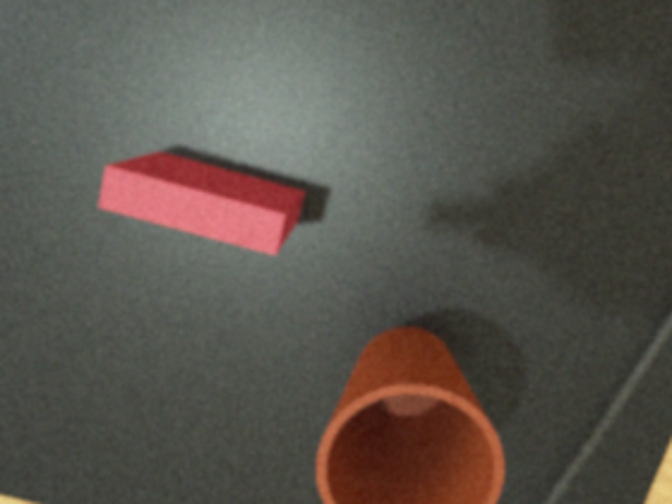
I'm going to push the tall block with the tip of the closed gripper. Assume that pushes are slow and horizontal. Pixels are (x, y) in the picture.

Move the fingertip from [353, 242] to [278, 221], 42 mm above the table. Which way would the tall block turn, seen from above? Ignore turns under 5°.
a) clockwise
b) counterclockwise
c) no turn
c
